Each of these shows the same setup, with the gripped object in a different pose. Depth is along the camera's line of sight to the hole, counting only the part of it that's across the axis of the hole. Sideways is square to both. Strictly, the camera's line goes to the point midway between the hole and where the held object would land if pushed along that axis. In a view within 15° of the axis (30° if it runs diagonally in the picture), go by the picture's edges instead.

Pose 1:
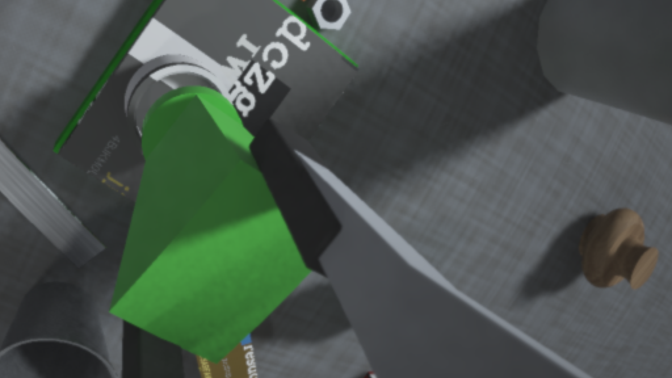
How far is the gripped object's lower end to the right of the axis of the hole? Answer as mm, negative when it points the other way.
+1.0

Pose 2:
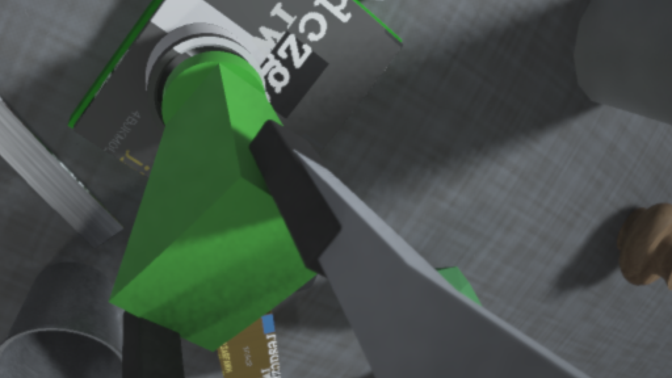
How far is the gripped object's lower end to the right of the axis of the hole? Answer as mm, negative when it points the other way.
+2.4

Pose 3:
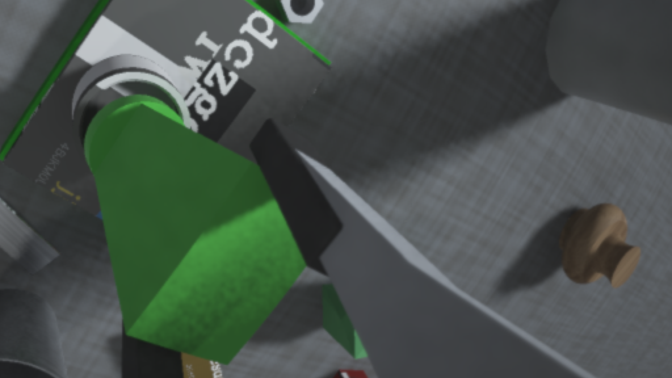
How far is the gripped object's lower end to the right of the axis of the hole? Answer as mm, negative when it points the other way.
-1.6

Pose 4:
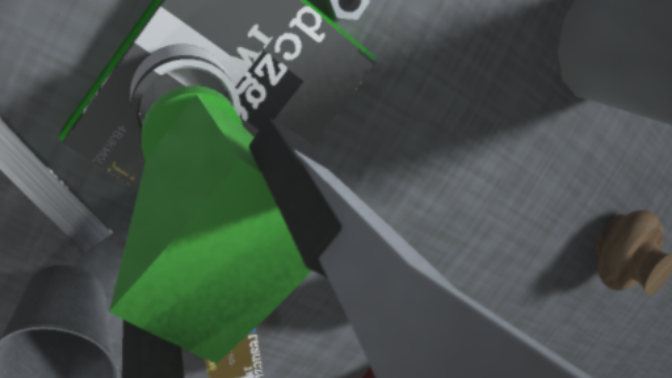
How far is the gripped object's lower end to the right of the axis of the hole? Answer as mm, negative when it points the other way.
0.0

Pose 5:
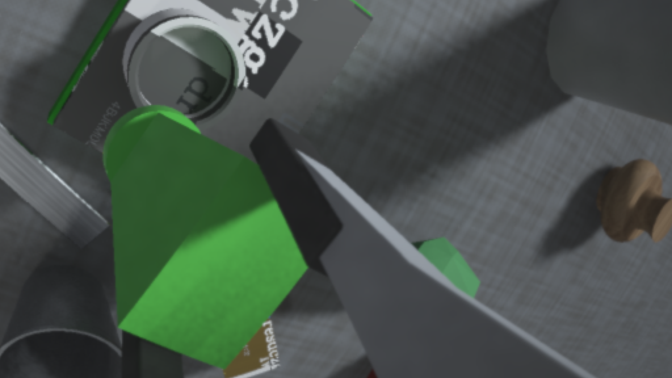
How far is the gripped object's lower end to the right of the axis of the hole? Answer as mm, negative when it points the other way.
-21.9
